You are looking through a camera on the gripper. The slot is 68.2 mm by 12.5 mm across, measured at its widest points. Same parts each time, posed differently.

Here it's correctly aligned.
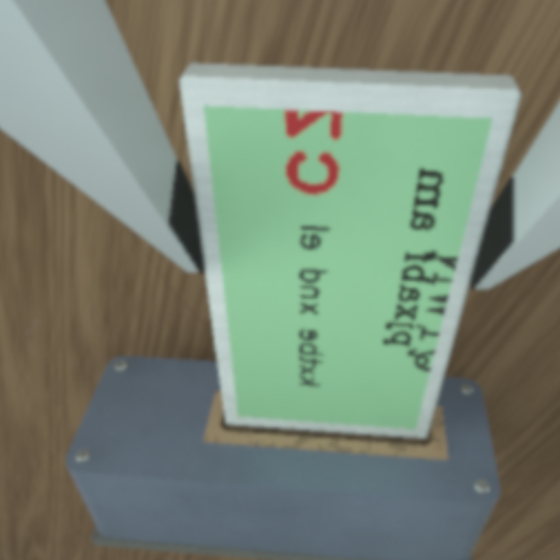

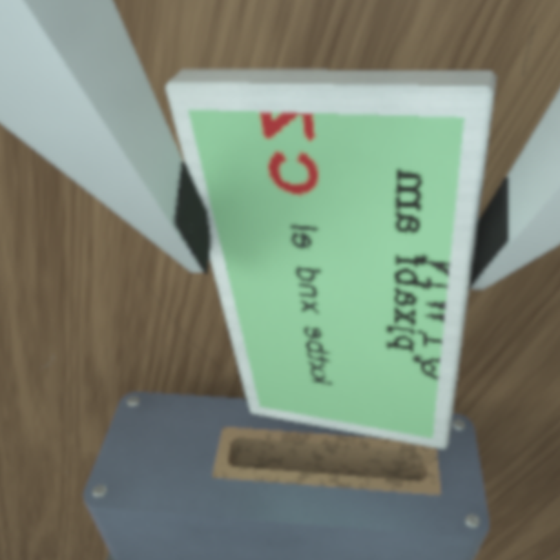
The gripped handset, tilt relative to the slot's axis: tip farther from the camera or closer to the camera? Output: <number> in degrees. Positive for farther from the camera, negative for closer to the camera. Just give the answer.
1
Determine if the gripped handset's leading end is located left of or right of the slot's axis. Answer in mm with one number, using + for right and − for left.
5
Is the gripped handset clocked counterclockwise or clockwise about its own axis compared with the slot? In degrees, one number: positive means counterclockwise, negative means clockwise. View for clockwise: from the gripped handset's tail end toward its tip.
-13
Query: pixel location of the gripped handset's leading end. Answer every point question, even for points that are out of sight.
[346, 421]
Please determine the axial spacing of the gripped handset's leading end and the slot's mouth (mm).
19 mm
